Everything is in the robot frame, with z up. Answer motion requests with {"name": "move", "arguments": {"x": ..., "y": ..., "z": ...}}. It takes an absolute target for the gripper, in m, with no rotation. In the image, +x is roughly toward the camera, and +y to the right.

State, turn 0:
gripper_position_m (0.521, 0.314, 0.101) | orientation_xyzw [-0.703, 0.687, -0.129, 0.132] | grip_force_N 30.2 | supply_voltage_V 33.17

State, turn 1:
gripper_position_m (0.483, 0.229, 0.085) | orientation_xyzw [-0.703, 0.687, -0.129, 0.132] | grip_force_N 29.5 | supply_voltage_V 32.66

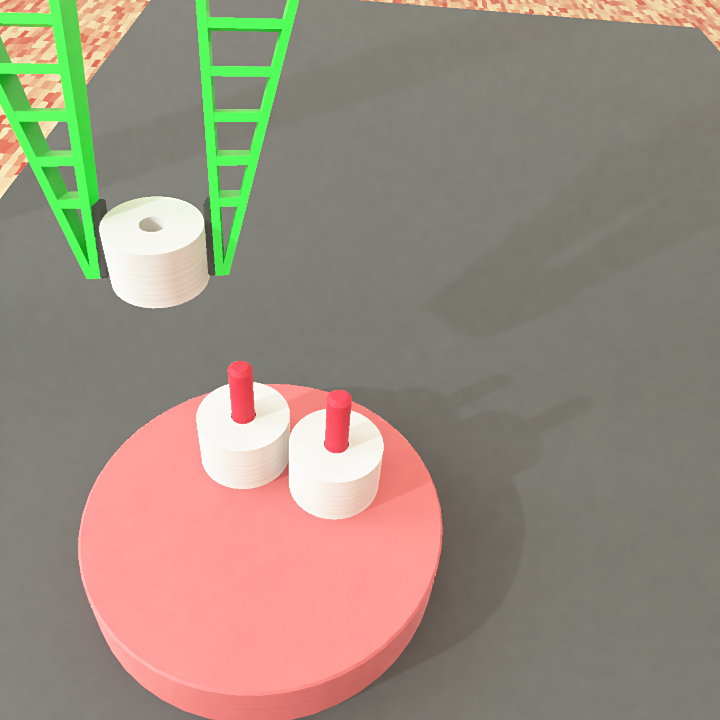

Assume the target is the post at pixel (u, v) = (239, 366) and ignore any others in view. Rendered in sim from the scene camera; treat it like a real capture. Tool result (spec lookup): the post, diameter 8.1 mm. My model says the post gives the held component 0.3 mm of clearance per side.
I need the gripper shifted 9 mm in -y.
{"name": "move", "arguments": {"x": 0.483, "y": 0.220, "z": 0.085}}
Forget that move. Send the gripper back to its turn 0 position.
{"name": "move", "arguments": {"x": 0.521, "y": 0.314, "z": 0.101}}
